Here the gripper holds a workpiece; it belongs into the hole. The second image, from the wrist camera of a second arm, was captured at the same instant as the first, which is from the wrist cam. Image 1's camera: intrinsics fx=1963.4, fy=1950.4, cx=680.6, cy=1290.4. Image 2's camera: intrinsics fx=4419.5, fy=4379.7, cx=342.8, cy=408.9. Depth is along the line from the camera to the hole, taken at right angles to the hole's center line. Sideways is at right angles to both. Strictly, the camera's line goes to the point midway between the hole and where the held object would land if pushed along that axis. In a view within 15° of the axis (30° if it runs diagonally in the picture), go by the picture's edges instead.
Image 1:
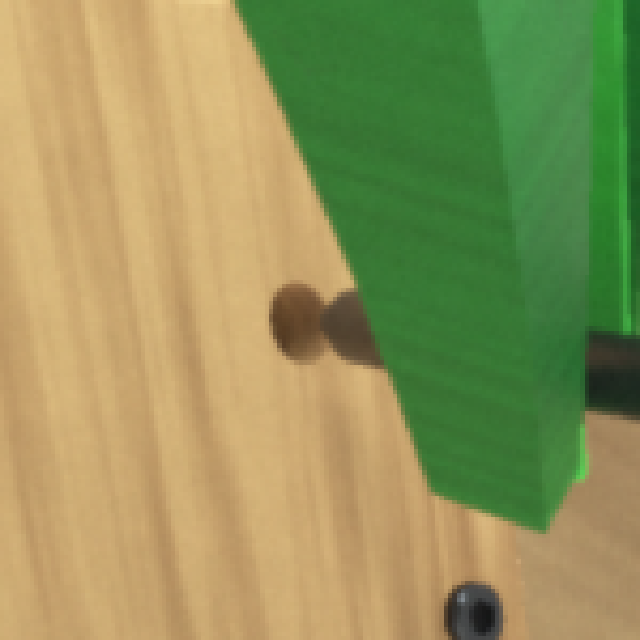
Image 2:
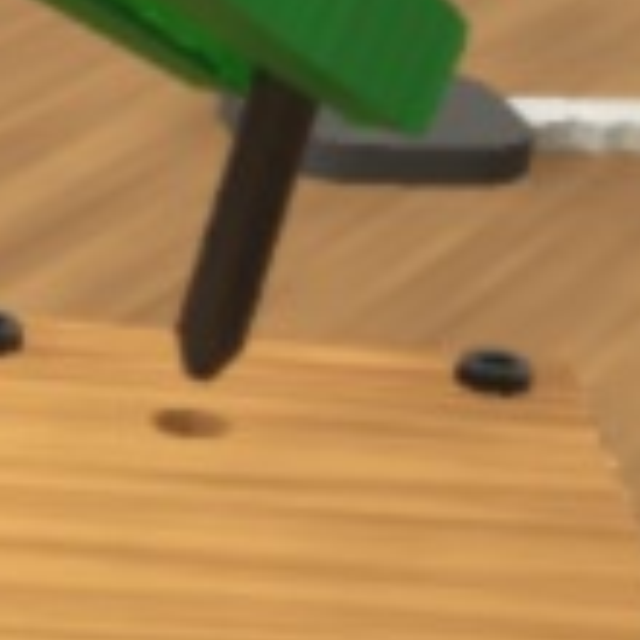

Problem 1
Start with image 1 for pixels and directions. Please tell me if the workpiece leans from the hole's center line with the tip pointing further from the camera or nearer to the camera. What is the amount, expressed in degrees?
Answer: further, 6°
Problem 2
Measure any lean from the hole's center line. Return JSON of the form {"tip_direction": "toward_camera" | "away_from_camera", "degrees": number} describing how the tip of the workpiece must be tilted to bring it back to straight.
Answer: {"tip_direction": "toward_camera", "degrees": 6}
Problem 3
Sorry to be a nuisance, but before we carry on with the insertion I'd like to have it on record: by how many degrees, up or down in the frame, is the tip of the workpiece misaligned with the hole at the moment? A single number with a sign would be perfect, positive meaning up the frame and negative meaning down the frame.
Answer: +9°
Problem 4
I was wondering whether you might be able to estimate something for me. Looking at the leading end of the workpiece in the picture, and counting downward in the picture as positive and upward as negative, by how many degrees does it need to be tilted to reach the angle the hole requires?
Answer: +9°
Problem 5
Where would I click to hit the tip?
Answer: [331, 322]
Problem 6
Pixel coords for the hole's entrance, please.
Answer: [300, 324]
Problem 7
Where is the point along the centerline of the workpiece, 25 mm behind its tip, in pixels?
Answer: [592, 370]
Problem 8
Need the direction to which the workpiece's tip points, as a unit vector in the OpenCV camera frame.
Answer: [-0.66, -0.41, 0.62]
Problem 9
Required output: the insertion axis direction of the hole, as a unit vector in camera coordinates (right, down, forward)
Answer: [-0.73, -0.24, 0.64]
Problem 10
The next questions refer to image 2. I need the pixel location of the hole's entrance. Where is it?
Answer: [190, 423]
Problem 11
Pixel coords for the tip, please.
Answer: [198, 374]
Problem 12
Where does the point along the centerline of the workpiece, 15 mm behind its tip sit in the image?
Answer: [271, 137]
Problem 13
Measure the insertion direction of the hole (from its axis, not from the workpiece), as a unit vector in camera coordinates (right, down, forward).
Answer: [-0.12, 0.93, 0.34]
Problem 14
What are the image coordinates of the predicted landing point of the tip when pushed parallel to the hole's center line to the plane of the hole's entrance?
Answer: [192, 423]
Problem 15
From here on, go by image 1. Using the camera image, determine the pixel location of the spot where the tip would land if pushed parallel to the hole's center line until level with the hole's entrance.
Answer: [302, 325]
